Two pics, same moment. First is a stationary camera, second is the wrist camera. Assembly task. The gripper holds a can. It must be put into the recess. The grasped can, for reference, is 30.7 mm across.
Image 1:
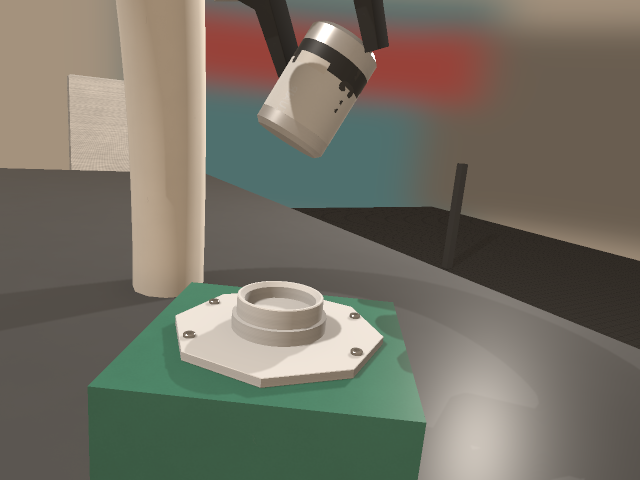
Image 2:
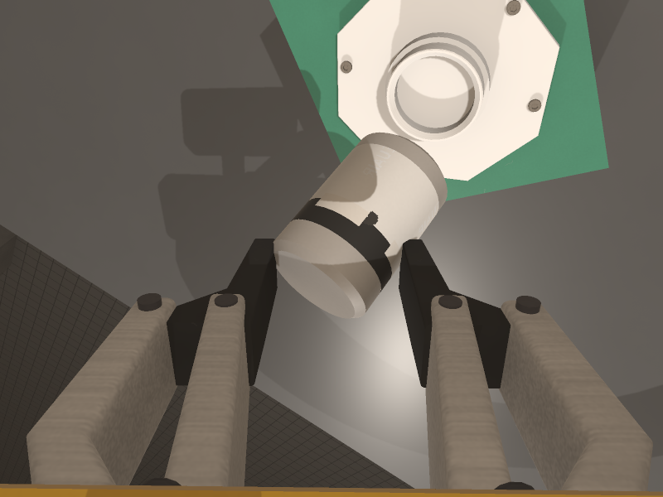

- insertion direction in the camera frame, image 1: [-0.09, 0.97, 0.23]
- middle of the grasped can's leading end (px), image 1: (286, 140)
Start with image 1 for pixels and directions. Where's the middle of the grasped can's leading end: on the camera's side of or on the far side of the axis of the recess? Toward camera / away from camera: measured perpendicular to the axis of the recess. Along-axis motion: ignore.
camera's side
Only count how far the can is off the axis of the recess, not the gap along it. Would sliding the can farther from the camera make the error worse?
No
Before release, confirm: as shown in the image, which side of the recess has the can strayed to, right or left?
Left
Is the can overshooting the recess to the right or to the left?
left
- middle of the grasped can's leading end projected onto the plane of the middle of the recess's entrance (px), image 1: (275, 297)
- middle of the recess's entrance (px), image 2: (433, 98)
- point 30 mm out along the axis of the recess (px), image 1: (285, 229)
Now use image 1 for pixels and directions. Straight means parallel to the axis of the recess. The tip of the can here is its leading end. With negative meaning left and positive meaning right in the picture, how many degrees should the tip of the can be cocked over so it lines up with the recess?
27.5°
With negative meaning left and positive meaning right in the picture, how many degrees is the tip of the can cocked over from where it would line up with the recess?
-27.5°
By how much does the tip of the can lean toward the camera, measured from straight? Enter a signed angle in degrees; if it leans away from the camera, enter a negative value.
7.2°
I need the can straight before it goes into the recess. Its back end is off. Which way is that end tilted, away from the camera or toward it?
Away from the camera.
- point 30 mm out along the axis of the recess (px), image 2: (422, 130)
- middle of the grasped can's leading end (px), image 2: (404, 169)
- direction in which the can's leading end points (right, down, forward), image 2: [0.58, -0.72, 0.38]
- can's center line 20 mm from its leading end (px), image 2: (367, 216)
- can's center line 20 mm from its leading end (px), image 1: (312, 98)
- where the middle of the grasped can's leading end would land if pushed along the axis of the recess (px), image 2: (434, 86)
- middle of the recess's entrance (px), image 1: (281, 294)
